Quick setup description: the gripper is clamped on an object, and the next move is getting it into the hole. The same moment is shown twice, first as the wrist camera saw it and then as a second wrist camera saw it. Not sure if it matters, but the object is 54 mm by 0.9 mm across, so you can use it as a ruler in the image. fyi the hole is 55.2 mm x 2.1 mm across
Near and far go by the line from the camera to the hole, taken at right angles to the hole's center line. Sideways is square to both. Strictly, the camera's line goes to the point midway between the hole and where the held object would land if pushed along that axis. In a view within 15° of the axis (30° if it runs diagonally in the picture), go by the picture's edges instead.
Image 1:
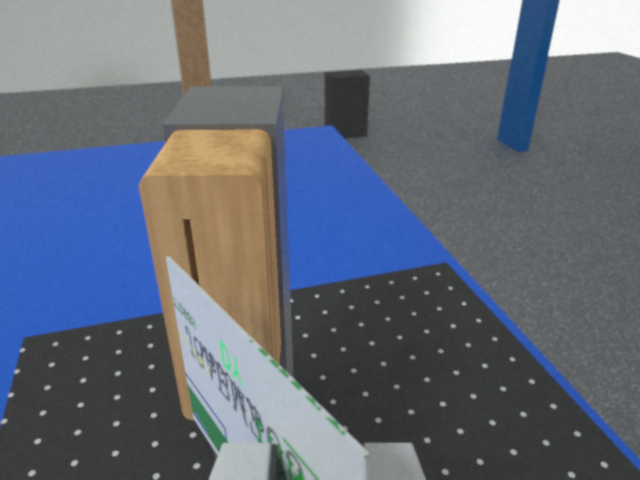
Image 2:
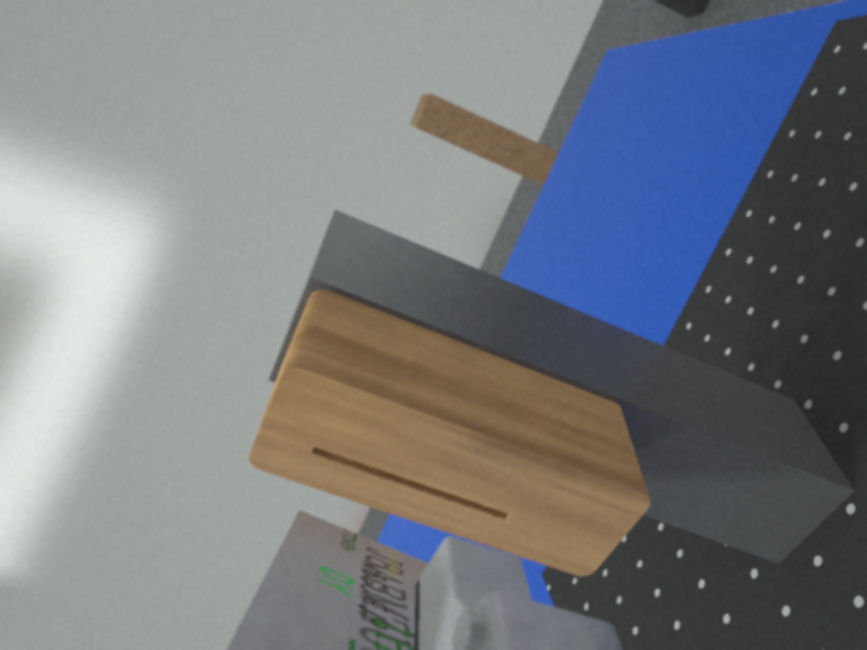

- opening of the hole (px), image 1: (197, 294)
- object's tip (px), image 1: (181, 342)
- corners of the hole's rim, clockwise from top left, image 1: (183, 220), (190, 220), (209, 357), (203, 357)
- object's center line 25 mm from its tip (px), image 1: (216, 387)
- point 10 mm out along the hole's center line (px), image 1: (191, 313)
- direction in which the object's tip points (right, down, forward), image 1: [-0.55, -0.30, 0.78]
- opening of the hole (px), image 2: (413, 484)
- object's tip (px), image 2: (406, 555)
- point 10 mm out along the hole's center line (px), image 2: (411, 513)
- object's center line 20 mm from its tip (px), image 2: (409, 583)
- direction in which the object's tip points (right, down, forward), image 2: [-0.07, 0.04, 1.00]
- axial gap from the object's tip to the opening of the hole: 23.5 mm
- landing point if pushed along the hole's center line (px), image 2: (411, 484)
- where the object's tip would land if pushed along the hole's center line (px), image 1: (197, 293)
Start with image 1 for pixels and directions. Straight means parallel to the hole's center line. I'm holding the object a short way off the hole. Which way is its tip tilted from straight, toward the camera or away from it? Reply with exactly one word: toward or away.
away
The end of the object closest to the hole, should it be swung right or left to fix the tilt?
It should be swung right.
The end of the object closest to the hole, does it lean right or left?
It leans left.
